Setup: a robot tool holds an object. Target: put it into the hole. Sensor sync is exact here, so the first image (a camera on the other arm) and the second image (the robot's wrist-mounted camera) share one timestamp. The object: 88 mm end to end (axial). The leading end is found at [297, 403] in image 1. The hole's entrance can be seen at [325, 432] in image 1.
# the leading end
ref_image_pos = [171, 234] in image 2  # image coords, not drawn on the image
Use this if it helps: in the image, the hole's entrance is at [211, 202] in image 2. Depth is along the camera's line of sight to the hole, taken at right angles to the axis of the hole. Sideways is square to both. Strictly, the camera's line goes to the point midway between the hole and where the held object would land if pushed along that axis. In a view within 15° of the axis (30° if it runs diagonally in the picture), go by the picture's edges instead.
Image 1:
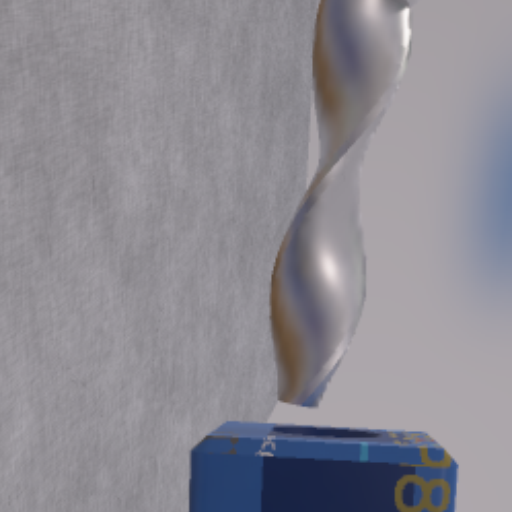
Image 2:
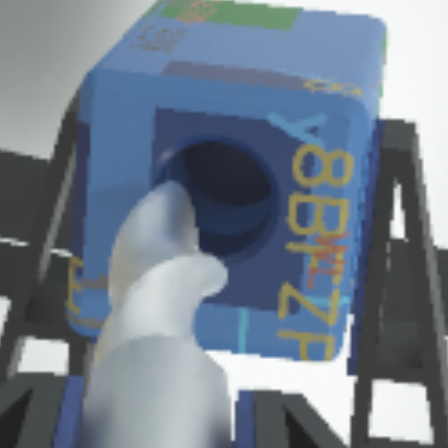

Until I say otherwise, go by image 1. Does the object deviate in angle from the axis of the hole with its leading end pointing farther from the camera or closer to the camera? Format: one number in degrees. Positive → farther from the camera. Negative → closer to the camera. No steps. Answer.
-1
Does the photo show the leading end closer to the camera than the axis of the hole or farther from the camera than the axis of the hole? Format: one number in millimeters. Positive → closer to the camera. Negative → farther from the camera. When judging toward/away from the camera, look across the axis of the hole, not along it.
2.9
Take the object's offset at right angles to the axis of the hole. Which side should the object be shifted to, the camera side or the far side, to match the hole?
The far side, 2.9 mm.
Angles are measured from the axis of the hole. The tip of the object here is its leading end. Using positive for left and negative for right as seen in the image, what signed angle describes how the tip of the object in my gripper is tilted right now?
7°
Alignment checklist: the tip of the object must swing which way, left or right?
right
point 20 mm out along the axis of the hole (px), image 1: [333, 271]
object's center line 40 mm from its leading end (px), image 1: [357, 70]
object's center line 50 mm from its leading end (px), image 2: [158, 405]
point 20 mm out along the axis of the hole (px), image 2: [184, 256]
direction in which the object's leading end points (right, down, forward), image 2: [-0.02, -0.32, 0.95]
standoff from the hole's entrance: 3.6 mm
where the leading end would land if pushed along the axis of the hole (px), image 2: [176, 225]
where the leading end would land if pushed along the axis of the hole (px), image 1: [296, 432]
